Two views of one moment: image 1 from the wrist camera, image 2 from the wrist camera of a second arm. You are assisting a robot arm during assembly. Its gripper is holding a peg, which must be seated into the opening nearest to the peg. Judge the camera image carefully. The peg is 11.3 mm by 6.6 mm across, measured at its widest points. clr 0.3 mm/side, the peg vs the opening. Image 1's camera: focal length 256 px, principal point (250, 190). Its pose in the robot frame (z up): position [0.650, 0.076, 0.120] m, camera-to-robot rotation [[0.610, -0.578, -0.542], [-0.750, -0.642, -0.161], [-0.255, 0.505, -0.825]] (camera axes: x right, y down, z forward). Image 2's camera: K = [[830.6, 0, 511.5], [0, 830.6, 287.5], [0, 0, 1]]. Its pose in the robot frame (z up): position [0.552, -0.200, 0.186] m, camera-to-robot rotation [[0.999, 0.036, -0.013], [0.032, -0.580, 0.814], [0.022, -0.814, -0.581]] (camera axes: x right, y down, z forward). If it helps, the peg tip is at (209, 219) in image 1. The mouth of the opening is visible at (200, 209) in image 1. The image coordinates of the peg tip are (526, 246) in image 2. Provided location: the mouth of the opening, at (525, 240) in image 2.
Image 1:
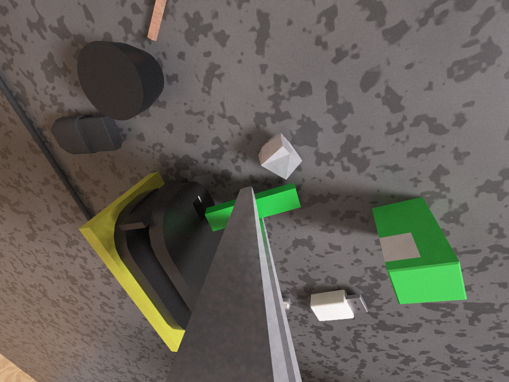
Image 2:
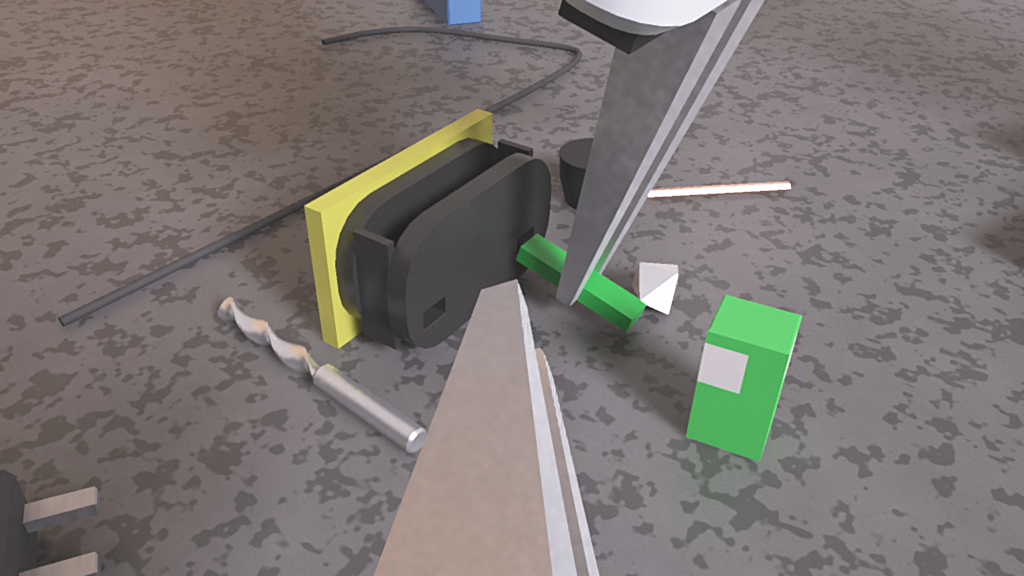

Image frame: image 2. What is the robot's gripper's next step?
Tilt the peg's back end 12 deg toward the top of the picture and 9 deg nearer to the camera, pivoting on its leading end. Move the peg 2.0 mm toward the top of the picture and 6.1 mm further from the camera. Then guide it straight in.
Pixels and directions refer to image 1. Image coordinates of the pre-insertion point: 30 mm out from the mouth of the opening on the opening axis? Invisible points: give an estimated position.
(250, 201)
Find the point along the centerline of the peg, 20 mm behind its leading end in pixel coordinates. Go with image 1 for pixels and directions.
(244, 209)
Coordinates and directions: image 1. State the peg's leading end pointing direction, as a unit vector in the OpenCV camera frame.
[-0.95, 0.28, 0.15]
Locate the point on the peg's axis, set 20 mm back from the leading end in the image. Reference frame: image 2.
(570, 275)
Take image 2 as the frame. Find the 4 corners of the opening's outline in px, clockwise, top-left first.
(517, 239), (534, 225), (533, 241), (517, 255)
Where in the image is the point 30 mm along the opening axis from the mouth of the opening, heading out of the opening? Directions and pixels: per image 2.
(595, 266)
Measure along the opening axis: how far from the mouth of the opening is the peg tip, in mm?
4.2 mm
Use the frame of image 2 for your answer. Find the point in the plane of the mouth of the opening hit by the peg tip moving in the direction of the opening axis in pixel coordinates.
(517, 243)
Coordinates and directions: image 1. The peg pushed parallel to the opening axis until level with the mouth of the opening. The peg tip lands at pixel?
(203, 220)
